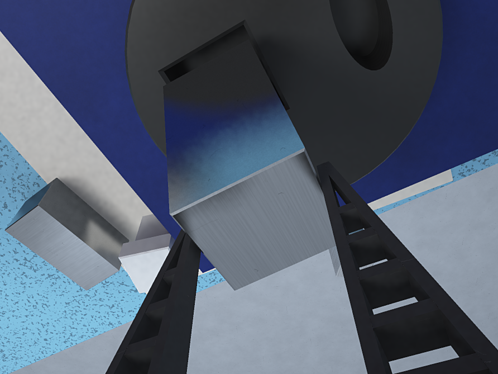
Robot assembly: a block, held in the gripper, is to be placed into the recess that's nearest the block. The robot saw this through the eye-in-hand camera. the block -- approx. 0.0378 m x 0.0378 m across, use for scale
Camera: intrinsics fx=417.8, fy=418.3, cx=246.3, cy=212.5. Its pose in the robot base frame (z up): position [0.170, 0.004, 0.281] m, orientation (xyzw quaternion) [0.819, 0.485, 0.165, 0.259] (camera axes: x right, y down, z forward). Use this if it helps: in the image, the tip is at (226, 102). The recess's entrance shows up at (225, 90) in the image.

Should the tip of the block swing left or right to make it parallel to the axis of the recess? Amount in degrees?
9.2° right
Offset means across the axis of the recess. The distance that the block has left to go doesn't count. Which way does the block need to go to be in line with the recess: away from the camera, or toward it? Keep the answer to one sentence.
It needs to go toward the camera.
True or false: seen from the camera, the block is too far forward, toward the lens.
False
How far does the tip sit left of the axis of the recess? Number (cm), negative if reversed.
-0.07
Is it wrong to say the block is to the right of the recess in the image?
No
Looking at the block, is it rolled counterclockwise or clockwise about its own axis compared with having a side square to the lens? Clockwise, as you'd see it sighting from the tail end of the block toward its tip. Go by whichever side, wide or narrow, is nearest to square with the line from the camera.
Counterclockwise
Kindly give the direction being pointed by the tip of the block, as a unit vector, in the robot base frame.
[-0.15, -0.09, -0.98]
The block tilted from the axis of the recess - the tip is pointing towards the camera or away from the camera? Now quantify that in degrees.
4.3° towards
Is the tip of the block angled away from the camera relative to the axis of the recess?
No
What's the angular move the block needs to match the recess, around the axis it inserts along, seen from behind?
2.7 degrees counterclockwise
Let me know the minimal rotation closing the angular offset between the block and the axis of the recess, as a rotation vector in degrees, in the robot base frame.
[5, -9, 0]
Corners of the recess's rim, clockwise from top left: (163, 72), (243, 25), (285, 107), (210, 145)
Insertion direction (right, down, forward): [-0.02, -0.58, 0.81]
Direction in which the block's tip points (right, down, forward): [-0.17, -0.64, 0.74]
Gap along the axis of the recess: 1.12 cm
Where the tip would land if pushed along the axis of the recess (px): (227, 92)
